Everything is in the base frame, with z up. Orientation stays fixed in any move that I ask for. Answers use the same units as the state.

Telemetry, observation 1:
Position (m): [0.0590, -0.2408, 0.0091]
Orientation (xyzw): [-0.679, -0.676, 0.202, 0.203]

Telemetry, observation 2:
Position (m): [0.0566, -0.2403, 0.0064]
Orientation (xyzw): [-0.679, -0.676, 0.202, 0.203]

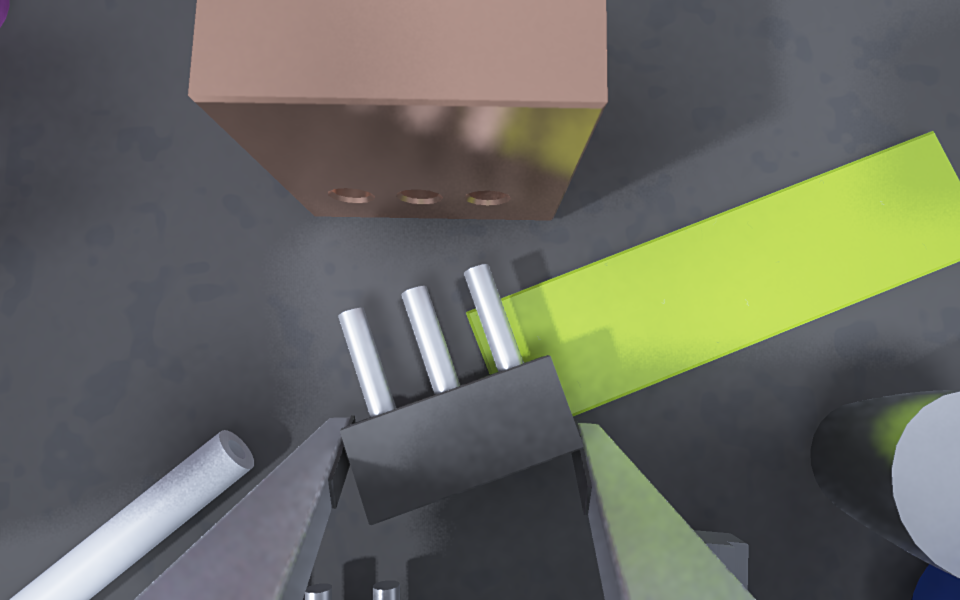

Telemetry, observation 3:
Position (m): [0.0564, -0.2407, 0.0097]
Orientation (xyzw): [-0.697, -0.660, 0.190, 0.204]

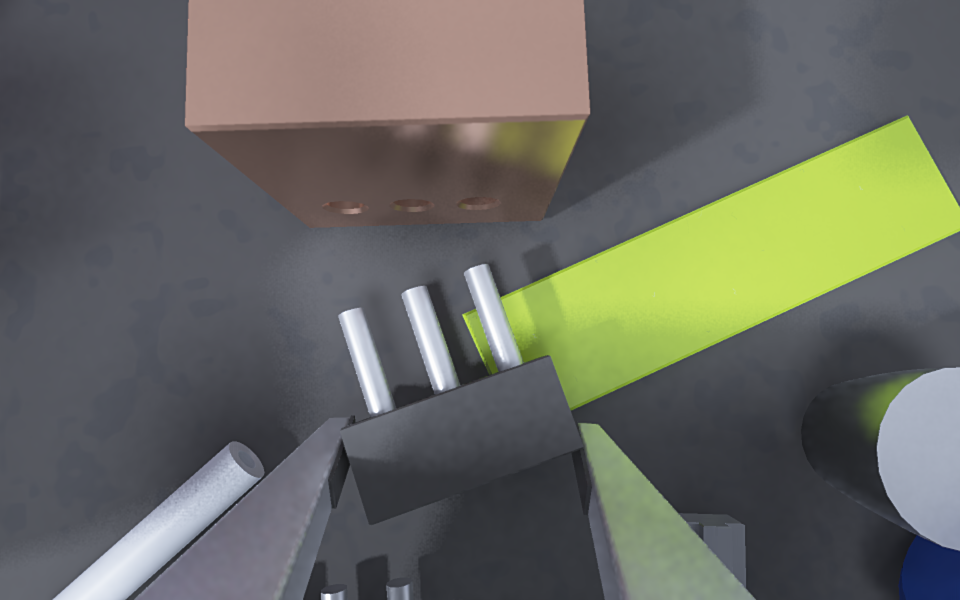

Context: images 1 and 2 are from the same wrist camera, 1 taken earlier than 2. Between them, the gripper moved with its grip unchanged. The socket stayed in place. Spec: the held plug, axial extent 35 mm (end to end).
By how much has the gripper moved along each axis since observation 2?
[-0.0002, -0.0004, 0.0033]

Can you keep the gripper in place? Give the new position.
[0.0564, -0.2407, 0.0097]
